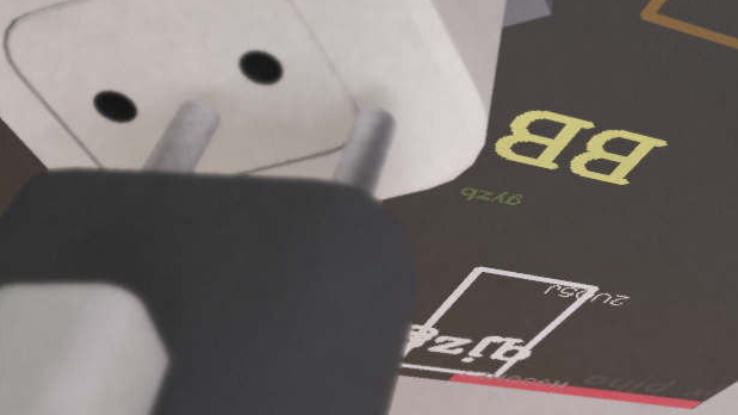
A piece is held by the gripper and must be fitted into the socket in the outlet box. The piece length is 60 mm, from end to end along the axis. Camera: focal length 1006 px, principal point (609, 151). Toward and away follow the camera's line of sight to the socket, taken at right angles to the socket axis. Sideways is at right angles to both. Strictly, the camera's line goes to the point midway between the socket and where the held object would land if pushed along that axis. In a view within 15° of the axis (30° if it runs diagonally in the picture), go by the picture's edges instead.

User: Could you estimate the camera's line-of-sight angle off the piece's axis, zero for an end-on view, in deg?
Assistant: 43 degrees

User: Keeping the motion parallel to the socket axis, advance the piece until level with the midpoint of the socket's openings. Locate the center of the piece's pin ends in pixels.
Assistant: (304, 75)

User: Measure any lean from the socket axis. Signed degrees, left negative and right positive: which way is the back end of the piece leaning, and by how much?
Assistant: -3°

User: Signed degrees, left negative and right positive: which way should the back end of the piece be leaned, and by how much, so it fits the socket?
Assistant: +3°

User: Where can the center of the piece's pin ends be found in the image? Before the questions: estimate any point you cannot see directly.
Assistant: (289, 116)

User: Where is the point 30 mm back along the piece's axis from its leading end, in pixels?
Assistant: (183, 339)

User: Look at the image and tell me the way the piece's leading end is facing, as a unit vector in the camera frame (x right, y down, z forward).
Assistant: [0.06, -0.65, 0.76]

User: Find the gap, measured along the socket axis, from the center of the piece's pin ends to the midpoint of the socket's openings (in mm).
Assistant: 7.2 mm

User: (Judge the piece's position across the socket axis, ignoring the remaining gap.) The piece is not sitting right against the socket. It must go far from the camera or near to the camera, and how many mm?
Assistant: Far from the camera, by 8.6 mm.

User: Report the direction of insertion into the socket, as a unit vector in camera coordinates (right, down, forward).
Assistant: [0.01, -0.67, 0.75]

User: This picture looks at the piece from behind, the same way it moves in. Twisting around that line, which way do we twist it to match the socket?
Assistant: Counterclockwise.

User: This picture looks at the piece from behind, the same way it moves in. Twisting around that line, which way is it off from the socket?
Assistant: Clockwise.

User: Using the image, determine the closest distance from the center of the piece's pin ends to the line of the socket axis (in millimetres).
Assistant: 13.9 mm
